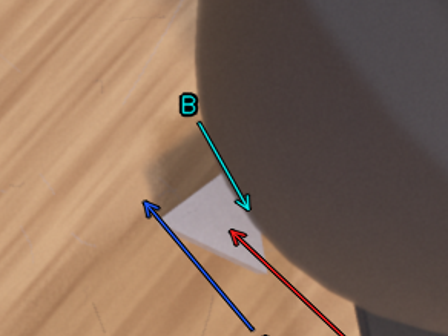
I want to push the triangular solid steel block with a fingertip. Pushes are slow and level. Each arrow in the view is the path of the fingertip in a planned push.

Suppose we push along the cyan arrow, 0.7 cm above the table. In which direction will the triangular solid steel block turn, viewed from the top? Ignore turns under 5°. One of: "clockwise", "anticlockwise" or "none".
clockwise
